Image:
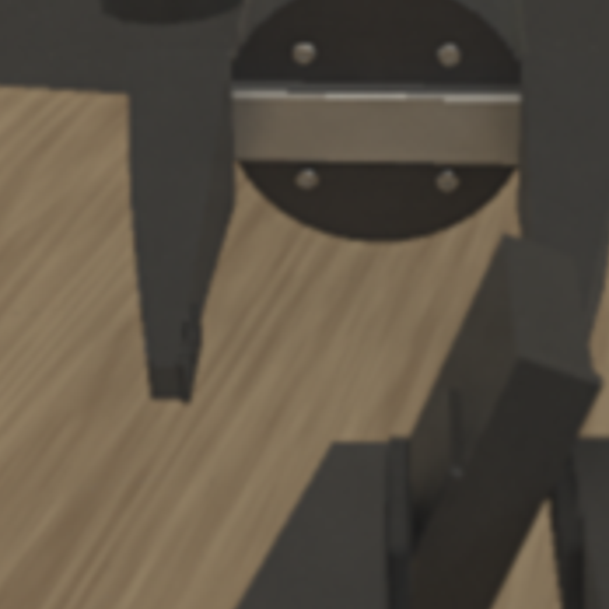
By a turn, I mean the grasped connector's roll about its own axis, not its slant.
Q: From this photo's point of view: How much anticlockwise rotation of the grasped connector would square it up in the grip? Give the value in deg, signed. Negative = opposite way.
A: 23
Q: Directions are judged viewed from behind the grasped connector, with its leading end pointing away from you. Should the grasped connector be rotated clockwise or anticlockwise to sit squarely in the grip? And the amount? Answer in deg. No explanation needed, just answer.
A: Anticlockwise, 23°
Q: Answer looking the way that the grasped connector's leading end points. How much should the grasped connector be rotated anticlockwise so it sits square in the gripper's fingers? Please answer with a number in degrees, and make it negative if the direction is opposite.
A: 23
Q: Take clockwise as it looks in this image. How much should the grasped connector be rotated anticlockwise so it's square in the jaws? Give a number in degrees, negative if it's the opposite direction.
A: 23
